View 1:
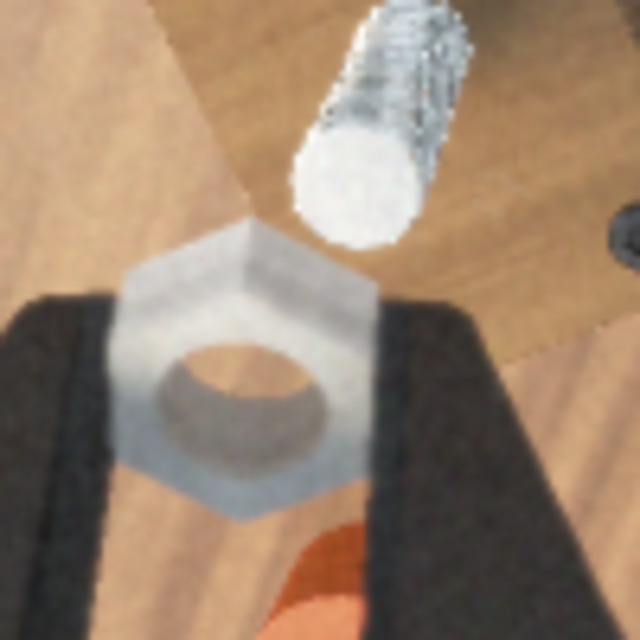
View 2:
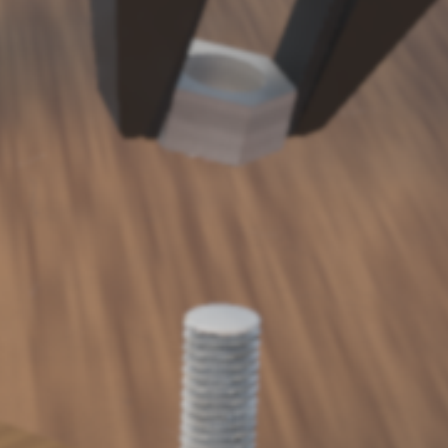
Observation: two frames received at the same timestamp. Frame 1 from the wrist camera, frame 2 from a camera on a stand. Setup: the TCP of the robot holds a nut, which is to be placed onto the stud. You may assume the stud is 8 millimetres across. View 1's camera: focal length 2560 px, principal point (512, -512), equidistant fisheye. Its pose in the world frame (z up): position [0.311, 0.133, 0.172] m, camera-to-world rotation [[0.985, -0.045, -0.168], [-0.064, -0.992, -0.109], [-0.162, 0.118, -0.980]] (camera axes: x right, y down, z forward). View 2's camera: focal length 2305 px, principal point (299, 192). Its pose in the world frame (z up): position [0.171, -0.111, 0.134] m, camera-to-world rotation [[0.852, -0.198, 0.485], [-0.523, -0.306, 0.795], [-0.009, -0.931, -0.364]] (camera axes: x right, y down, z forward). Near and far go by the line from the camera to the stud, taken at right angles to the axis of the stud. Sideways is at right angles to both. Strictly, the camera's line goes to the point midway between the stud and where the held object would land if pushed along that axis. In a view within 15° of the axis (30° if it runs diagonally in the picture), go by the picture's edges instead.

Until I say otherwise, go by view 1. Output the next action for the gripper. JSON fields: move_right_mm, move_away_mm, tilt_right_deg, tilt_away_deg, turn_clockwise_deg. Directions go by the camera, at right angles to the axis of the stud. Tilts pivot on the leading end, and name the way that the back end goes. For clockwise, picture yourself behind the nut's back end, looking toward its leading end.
{"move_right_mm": 2.2, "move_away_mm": -1.7, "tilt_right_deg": -9, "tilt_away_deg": -10, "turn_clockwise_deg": 0}
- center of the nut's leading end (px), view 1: (252, 332)
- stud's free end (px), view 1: (356, 188)
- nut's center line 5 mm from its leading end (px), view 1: (244, 390)
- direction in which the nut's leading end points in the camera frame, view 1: [0.00, -0.30, 0.96]
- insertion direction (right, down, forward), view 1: [0.08, -0.08, 0.99]
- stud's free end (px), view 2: (222, 317)
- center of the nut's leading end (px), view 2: (209, 133)
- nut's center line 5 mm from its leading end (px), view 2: (219, 88)
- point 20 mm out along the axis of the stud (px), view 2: (229, 128)
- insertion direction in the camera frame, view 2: [-0.05, 0.95, 0.29]
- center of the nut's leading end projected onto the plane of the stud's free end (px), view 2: (202, 322)
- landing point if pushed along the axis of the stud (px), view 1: (312, 199)

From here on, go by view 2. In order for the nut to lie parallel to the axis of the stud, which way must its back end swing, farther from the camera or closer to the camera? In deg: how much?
farther, 9.3°

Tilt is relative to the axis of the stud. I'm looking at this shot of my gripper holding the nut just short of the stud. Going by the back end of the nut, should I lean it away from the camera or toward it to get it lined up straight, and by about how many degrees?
Away from the camera, 9.3°
